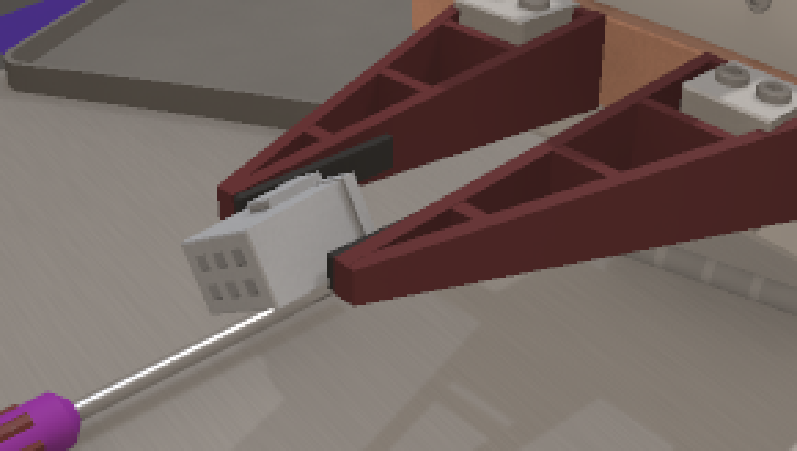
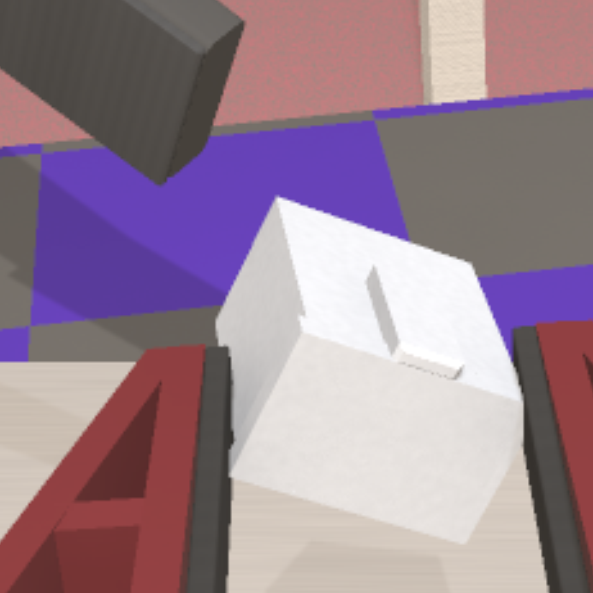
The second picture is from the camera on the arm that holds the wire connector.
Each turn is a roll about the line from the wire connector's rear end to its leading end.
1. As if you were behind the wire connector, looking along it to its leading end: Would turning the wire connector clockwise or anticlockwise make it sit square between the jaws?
anticlockwise
